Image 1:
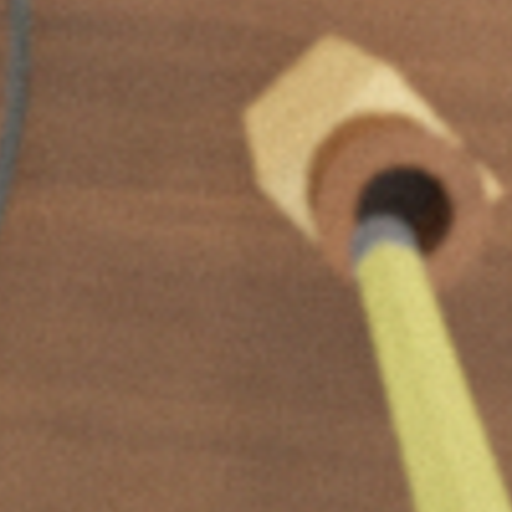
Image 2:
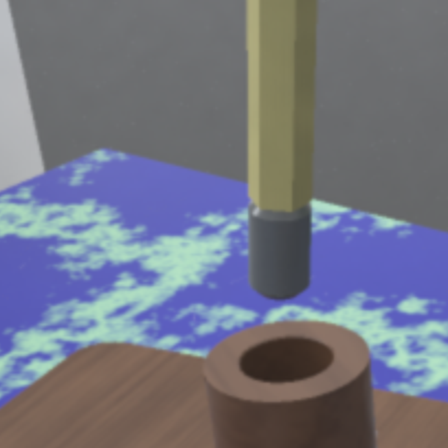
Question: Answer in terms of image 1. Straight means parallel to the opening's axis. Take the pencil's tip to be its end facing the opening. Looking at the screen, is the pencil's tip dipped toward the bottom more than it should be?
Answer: No

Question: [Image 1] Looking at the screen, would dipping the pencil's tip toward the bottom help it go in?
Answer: Yes

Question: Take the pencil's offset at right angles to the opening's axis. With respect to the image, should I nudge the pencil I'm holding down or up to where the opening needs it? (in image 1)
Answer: up

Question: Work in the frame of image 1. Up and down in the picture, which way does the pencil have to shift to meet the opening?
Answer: Up

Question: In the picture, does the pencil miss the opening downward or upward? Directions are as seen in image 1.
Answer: It misses downward in the picture.

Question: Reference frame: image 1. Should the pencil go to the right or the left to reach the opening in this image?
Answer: The right
